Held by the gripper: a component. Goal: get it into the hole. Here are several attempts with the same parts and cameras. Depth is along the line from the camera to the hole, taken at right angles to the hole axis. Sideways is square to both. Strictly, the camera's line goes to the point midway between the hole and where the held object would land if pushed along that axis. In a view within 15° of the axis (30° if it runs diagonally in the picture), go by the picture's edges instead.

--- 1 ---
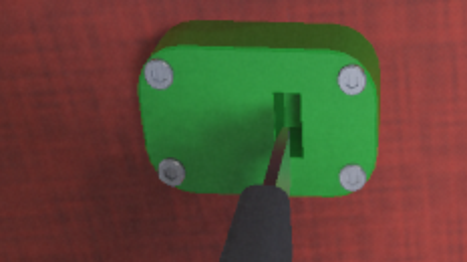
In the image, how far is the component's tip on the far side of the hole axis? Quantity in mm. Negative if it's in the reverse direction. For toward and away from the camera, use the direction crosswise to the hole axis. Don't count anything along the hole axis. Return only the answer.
-2.3
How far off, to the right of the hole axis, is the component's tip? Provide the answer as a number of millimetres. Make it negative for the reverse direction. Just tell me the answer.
+1.1
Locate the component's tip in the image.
(287, 151)

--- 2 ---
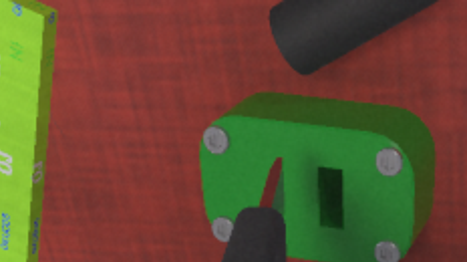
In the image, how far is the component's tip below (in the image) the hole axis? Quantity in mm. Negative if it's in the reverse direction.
-10.9
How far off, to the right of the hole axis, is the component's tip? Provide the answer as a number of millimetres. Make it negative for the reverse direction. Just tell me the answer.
-3.6
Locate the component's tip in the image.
(280, 180)

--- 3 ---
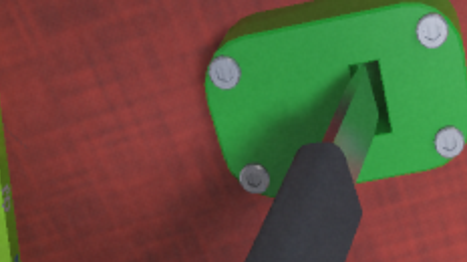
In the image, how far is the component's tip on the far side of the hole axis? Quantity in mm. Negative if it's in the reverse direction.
-2.9
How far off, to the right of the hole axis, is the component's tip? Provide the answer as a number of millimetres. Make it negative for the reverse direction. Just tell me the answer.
-0.4
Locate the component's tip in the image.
(369, 91)

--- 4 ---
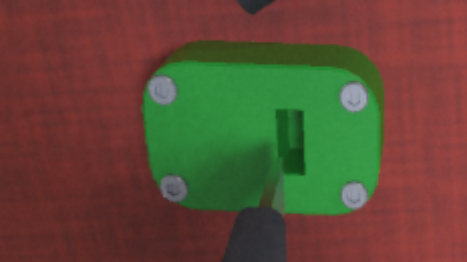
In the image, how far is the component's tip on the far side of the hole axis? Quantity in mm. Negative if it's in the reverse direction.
+2.2
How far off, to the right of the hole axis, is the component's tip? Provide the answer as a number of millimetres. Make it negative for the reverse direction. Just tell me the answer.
+1.1
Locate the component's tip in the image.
(280, 180)

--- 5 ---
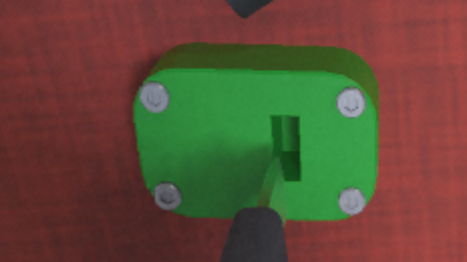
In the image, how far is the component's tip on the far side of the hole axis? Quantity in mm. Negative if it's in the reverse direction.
+2.2
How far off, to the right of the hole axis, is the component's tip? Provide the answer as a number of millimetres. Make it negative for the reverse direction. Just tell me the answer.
+0.6
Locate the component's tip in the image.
(280, 180)

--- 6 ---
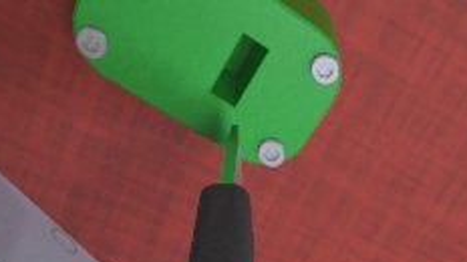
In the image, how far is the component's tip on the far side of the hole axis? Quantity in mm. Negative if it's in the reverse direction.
+11.1
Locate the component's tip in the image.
(237, 149)

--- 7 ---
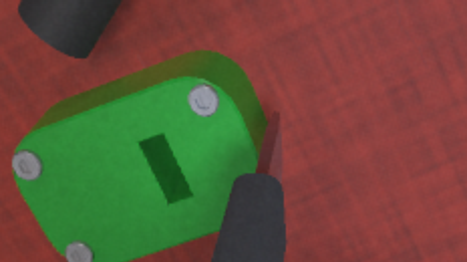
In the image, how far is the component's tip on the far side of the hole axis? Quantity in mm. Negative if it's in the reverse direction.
-19.3
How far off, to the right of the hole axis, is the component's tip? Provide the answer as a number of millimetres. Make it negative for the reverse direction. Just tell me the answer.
+18.0
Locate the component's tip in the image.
(278, 135)

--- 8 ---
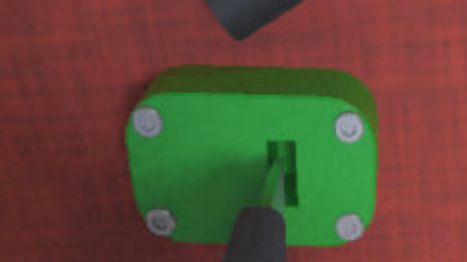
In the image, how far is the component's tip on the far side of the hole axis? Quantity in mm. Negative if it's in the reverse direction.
0.0
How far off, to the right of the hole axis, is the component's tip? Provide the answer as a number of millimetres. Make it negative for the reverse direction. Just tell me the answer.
0.0
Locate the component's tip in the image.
(280, 180)
